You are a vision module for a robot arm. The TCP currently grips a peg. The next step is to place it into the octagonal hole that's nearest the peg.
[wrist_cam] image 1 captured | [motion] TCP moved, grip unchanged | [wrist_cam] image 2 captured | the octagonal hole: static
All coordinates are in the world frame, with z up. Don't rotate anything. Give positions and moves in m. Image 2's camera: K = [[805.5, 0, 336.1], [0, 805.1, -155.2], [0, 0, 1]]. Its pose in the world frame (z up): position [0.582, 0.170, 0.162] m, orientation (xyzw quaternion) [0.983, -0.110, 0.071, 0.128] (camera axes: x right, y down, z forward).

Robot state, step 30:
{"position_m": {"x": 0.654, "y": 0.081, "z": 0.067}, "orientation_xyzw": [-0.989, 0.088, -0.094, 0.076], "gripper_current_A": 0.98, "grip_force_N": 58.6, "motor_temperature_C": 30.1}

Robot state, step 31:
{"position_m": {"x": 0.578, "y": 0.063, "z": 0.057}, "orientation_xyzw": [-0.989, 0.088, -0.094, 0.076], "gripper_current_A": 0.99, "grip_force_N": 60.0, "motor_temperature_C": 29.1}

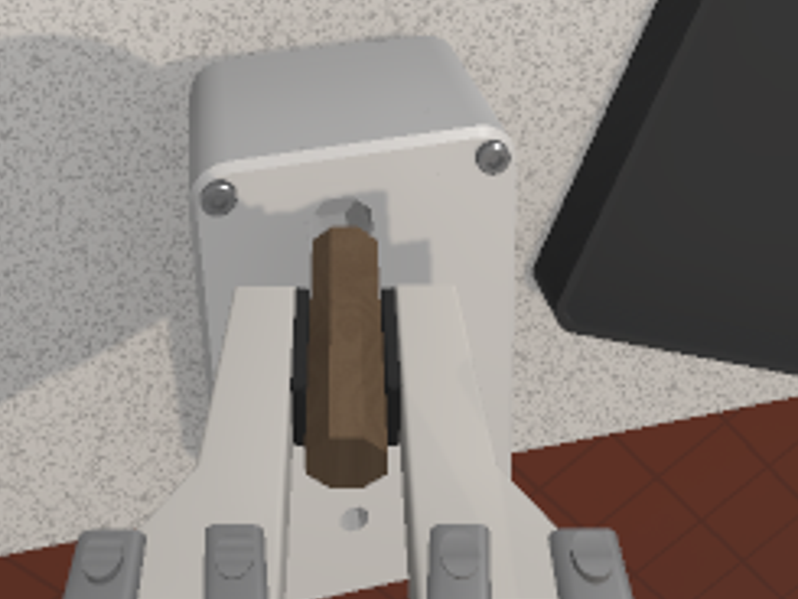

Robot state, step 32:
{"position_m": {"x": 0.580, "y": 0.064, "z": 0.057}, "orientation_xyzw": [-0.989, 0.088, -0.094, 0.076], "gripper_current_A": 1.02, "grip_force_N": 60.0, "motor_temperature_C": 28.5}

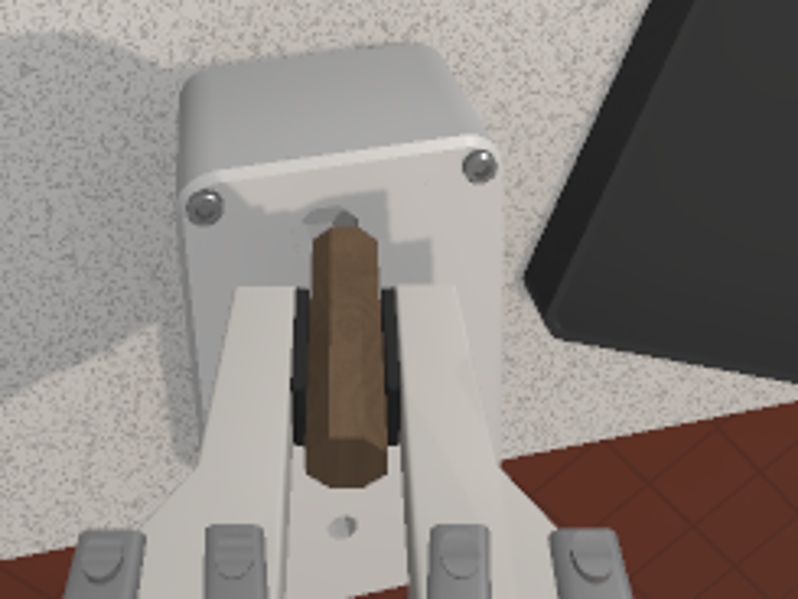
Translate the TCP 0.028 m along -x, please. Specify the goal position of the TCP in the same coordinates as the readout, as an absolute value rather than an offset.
{"x": 0.552, "y": 0.064, "z": 0.057}

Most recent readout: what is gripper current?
1.02 A

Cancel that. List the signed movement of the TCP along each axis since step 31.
{"x": 0.002, "y": 0.001, "z": 0.000}
